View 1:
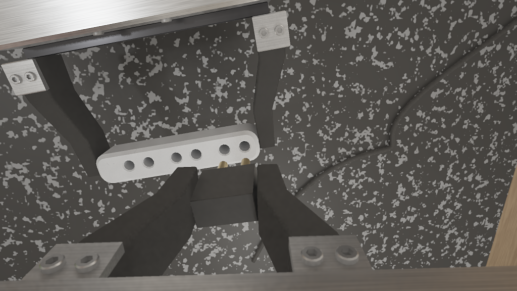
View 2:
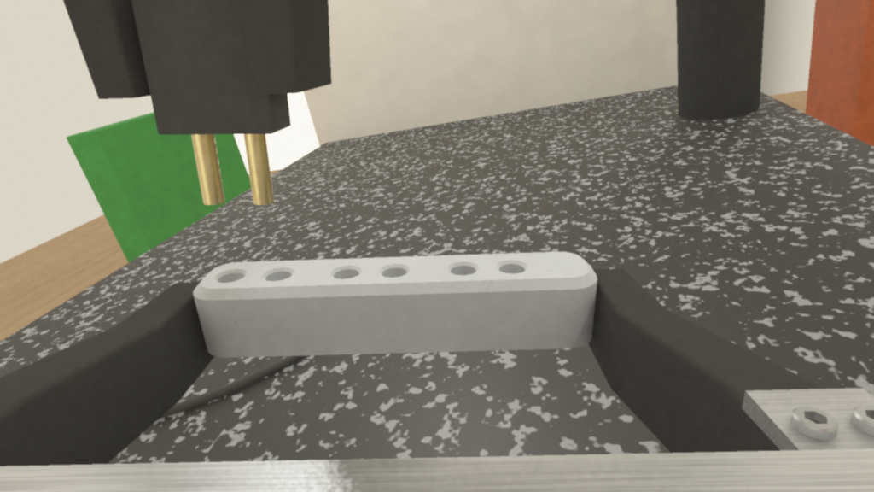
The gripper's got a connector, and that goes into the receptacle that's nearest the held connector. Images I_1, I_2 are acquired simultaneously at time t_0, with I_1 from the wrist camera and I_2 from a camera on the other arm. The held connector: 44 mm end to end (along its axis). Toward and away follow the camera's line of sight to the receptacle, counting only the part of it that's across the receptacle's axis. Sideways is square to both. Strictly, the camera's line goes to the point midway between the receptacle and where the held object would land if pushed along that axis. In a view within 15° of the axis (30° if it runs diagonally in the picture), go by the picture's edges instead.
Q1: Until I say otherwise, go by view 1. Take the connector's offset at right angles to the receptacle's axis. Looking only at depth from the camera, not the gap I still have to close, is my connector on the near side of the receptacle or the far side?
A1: It's on the far side.

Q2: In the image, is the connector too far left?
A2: No

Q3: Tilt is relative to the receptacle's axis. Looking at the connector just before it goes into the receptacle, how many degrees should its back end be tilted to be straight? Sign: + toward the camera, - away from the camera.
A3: +3°

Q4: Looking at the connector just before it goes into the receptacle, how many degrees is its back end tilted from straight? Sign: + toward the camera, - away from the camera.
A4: -3°

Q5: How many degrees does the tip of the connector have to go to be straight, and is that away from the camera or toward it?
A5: 3°, away from the camera

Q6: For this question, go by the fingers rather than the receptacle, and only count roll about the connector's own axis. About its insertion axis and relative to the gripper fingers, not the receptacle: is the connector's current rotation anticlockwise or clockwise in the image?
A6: anticlockwise

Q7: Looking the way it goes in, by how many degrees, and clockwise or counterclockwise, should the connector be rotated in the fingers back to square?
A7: It should be rotated 7° clockwise back to square.

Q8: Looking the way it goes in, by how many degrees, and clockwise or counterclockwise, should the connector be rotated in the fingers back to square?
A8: It should be rotated 7° clockwise back to square.
